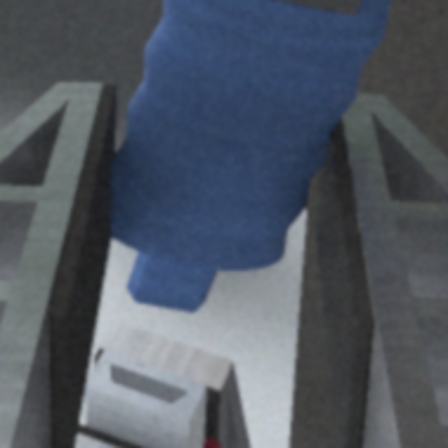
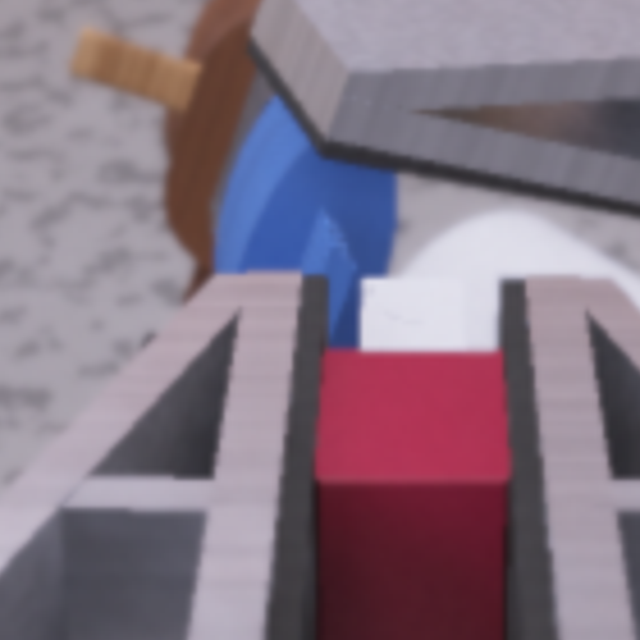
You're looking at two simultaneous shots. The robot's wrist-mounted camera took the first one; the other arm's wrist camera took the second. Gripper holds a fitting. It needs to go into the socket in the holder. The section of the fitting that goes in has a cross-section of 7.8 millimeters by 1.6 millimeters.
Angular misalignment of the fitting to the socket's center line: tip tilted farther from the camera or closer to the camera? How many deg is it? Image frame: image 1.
0 deg
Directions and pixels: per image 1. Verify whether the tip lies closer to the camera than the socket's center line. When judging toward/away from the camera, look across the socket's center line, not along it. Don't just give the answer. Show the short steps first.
Image 1: tip at (164,301), socket at (145,385)
Image 2: tip at (321,319), socket at (412,383)
Let g be the gap along the axis, d the offset away from image 1's camera, and s the offset to the right in image 1
s ≈ 1.7 mm
In image 1 it looks 7.9 mm out along the axis: 0.56 g + 0.83 d - 0.01 s = 7.9
In image 2 it looks -4.6 mm across the axis (right is positive): -0.92 d - 0.38 s = -4.6
Solving: g = 7.8 mm, d = 4.3 mm
Final answer: No
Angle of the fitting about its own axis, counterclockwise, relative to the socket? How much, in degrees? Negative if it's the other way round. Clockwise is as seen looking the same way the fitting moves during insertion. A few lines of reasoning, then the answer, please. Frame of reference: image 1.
Across its tip, its midline runs from (126,294) to (203,308)
Matched to the socket, that would run from (129,284) to (200,319)
So it's rolled about 20° counterclockwise
Final answer: 20
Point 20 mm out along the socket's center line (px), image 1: (146,254)
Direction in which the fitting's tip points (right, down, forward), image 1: [-0.24, 0.68, 0.69]
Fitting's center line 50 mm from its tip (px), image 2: (281,169)
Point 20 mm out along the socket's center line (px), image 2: (413,231)
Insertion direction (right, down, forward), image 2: [0.00, 0.41, -0.91]
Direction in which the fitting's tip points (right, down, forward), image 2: [0.09, 0.22, -0.97]
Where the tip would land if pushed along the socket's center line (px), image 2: (316,382)
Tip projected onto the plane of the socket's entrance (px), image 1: (163,349)
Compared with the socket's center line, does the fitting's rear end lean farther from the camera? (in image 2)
Yes
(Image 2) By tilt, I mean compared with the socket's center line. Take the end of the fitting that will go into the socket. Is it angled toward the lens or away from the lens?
Toward the lens
